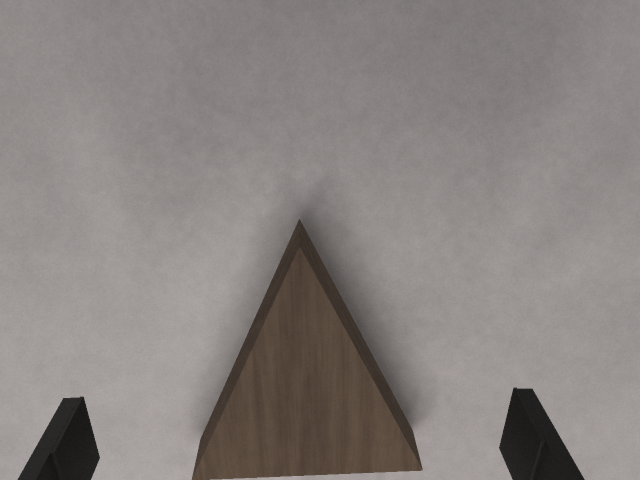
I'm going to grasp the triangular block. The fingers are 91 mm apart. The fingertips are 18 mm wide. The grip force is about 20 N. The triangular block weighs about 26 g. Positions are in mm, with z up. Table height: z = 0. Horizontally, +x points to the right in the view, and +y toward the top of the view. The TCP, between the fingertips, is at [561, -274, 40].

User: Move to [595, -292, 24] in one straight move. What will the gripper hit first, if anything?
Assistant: Nothing

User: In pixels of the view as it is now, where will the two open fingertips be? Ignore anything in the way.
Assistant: [259, 428] and [596, 420]
